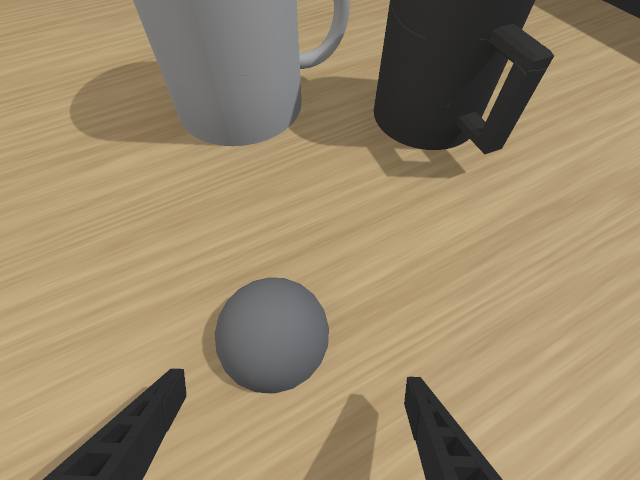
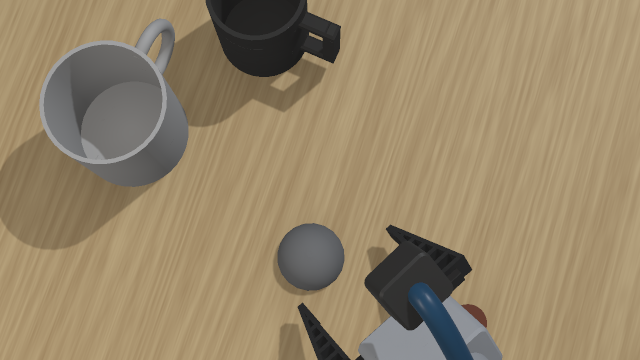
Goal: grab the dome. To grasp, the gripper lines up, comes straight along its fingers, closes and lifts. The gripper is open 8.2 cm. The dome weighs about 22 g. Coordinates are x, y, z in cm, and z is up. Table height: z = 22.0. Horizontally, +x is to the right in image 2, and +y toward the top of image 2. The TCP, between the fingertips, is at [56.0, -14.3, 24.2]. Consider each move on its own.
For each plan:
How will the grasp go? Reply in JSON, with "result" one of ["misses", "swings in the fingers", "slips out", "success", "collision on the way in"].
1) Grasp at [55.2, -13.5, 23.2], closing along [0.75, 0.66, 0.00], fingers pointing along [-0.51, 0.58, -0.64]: {"result": "slips out"}
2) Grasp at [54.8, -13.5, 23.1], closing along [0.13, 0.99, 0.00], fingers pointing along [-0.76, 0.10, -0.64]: {"result": "slips out"}
